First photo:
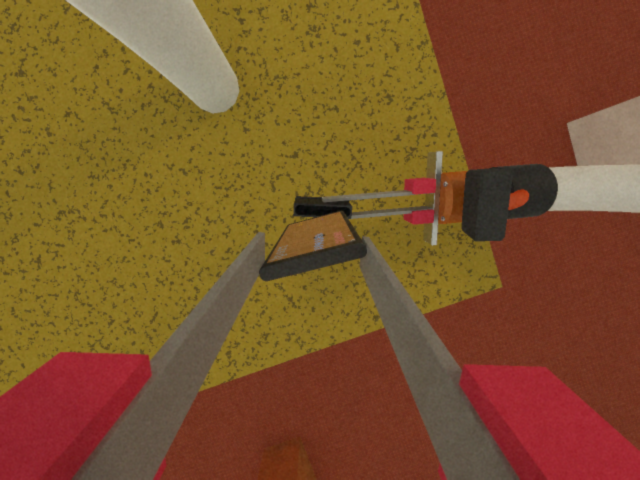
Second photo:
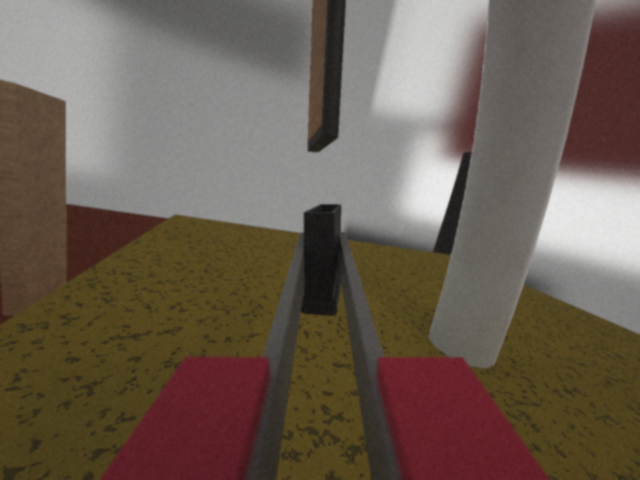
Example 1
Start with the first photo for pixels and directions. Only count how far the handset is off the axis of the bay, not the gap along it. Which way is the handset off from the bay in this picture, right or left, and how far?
Left, 6.6 mm
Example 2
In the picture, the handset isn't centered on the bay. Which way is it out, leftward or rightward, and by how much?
Leftward, 6.6 mm
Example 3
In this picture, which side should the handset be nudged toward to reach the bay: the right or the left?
It should be nudged toward the right.
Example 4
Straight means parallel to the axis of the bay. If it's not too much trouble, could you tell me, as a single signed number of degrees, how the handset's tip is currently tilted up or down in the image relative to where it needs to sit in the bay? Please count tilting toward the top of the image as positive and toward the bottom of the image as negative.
-2°
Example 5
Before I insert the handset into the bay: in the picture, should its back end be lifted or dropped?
Dropped
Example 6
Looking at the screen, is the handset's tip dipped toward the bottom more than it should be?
Yes
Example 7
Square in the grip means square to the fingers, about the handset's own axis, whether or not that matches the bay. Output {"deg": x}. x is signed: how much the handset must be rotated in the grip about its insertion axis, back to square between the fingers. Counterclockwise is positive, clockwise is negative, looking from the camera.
{"deg": -17}
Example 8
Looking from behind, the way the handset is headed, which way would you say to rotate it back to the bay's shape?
Clockwise.
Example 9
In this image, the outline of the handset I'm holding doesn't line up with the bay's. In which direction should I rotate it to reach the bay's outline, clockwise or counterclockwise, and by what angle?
Clockwise, 17°.
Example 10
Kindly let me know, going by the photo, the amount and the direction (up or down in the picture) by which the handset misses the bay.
Down, 3.6 mm
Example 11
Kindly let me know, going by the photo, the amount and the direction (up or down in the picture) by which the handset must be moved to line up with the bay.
Up, 3.6 mm
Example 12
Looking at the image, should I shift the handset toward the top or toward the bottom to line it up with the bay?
Shift it toward the top of the image.
